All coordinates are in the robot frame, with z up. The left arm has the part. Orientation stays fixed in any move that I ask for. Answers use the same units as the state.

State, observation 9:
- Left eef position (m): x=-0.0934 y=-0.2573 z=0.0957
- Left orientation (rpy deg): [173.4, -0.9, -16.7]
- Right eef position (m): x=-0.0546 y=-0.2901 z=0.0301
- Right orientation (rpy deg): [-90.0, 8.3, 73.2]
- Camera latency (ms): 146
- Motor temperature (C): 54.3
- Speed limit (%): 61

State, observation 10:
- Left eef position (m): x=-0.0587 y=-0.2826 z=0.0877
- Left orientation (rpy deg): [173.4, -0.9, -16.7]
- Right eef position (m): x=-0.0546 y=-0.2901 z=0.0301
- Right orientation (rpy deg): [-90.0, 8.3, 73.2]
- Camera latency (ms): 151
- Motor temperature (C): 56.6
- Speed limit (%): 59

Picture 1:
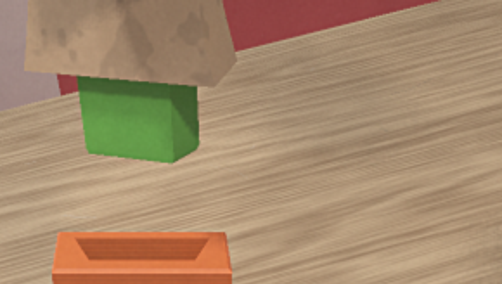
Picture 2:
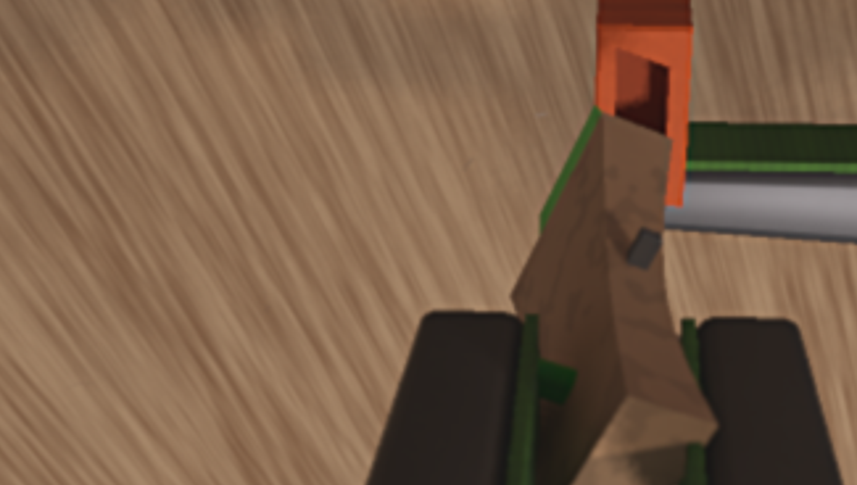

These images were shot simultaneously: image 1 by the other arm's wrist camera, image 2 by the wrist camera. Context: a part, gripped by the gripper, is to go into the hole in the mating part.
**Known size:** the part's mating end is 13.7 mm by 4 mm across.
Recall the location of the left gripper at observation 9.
x=-0.0934 y=-0.2573 z=0.0957

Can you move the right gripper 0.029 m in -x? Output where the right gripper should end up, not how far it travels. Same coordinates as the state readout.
x=-0.0836 y=-0.2901 z=0.0301
